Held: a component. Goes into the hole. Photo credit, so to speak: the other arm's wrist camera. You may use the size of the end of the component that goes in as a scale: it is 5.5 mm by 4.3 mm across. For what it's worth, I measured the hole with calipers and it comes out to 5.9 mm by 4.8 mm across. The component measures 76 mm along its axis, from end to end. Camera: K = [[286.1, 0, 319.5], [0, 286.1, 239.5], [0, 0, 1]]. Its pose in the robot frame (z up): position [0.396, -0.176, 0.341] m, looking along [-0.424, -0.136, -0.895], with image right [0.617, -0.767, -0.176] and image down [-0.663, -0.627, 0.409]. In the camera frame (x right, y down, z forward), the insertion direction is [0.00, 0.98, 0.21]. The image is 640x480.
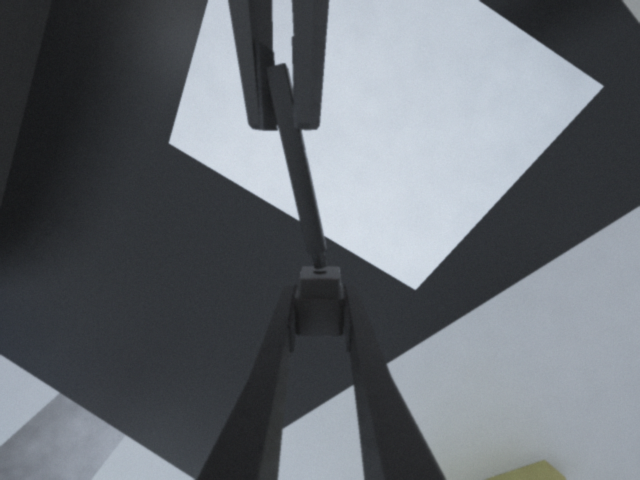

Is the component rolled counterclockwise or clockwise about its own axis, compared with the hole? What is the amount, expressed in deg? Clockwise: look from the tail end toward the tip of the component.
Unclear from this view: somewhere between 30 degrees clockwise and 6 degrees counterclockwise. I'd look again from closer, or from another side.
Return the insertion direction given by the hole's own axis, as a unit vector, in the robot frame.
[-0.74, -0.64, 0.22]
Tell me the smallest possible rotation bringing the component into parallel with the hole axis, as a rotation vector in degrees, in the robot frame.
[-3, 0, -12]
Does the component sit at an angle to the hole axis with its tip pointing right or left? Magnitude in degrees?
Right, 12 degrees
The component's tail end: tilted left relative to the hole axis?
Yes
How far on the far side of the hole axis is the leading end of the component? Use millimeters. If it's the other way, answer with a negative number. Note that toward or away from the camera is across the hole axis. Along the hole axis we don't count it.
-2.2
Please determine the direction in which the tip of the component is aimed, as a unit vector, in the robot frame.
[-0.59, -0.79, 0.18]
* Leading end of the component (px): (320,267)
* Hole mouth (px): (319,272)
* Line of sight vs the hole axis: 72 degrees
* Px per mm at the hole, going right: 2.4
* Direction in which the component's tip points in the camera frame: [0.21, 0.96, 0.20]
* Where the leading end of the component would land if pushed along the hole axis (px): (320,273)
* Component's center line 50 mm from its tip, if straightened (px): (320,140)
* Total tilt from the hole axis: 12 degrees
